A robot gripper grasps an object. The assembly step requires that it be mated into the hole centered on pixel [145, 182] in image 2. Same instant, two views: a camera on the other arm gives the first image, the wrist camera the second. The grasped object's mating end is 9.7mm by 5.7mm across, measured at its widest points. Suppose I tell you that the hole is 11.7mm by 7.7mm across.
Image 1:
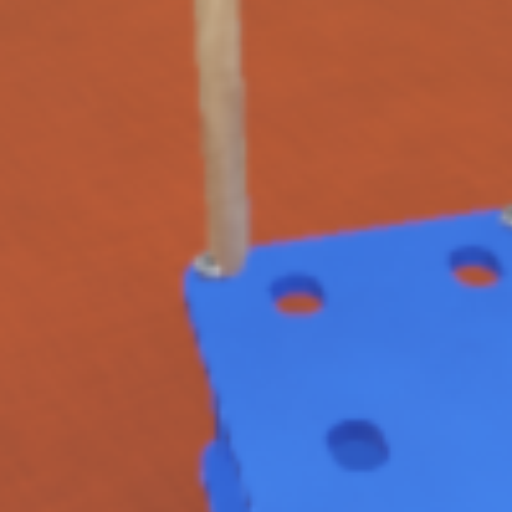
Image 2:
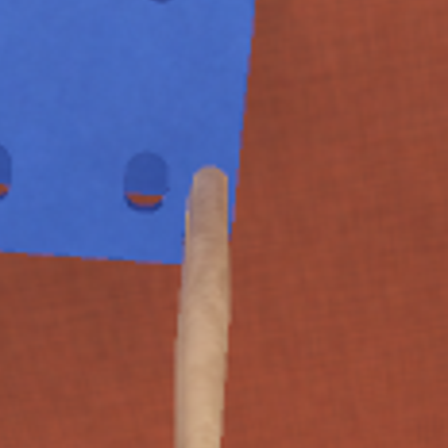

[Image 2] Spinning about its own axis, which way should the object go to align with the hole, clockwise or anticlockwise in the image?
It should go anticlockwise.

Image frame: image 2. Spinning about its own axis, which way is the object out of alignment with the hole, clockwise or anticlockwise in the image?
It's out clockwise.

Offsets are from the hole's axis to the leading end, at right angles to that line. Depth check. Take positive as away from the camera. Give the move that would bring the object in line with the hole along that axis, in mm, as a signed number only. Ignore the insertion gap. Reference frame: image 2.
+3.2

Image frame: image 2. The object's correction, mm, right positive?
-10.6 mm

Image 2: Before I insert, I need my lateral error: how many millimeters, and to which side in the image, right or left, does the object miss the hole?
10.6 mm, right

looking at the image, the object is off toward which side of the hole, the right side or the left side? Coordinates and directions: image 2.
the right side

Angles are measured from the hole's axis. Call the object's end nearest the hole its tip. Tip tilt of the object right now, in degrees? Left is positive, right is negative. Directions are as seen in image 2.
-2°

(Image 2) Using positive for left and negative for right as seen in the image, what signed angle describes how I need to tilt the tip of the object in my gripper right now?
2°

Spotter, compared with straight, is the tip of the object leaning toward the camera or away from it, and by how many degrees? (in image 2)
Toward the camera, 2°

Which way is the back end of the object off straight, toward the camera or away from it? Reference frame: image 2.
Away from the camera, by 2°.
